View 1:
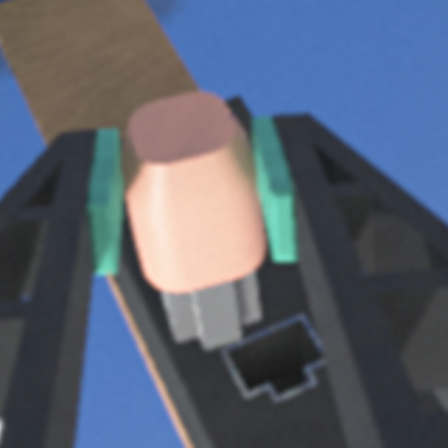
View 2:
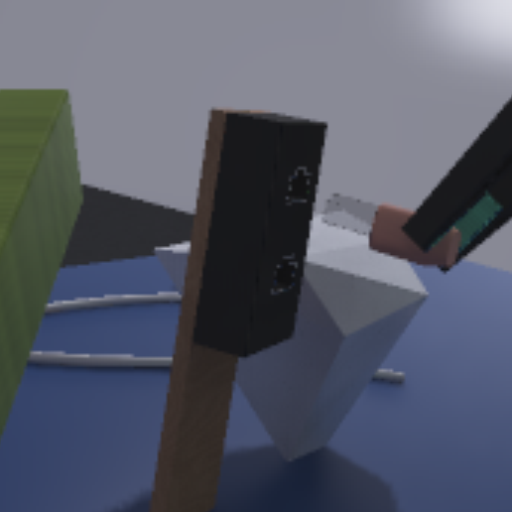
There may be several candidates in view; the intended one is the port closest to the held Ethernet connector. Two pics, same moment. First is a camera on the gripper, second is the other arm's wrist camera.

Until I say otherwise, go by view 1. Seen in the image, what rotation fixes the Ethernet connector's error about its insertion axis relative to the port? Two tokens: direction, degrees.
anticlockwise 10
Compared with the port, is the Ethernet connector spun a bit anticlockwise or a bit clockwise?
clockwise
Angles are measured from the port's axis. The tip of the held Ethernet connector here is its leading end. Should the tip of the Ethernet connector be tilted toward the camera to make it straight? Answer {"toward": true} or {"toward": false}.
{"toward": false}
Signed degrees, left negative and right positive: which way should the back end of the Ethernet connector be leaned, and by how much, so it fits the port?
+3°
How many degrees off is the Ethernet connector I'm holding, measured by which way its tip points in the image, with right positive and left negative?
3°
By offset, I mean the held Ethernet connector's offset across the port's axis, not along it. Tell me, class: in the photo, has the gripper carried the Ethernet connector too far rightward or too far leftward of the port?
It has carried it too far leftward.
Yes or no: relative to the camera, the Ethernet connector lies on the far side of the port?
Yes
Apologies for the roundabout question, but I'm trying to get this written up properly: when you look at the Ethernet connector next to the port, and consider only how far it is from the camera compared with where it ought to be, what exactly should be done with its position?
Move it closer to the camera
